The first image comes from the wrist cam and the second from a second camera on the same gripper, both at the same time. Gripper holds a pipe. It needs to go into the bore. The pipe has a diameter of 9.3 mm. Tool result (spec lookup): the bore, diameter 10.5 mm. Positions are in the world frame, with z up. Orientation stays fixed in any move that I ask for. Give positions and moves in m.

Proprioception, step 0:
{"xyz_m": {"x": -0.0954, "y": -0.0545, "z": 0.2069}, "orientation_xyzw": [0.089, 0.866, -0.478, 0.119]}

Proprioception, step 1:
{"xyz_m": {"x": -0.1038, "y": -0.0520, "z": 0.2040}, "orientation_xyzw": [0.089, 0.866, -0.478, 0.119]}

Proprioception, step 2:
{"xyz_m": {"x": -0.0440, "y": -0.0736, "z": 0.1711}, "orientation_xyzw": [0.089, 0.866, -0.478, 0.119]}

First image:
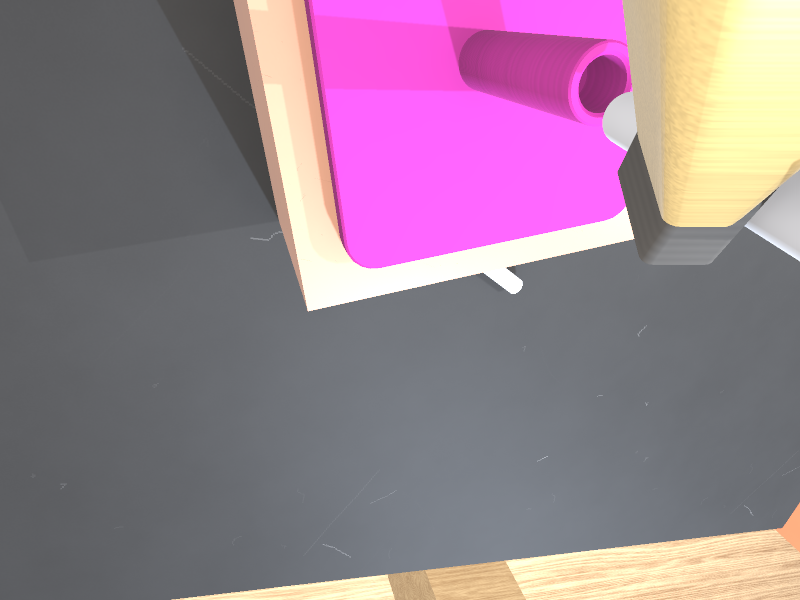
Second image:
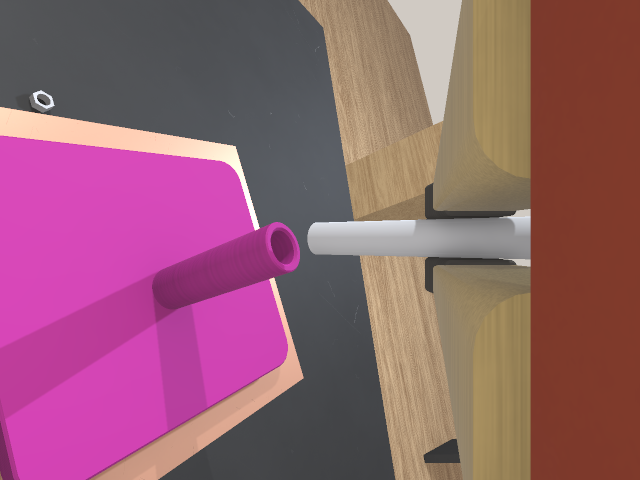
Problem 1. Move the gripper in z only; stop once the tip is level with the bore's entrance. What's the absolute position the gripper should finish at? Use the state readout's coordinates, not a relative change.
{"x": -0.0440, "y": -0.0736, "z": 0.1627}
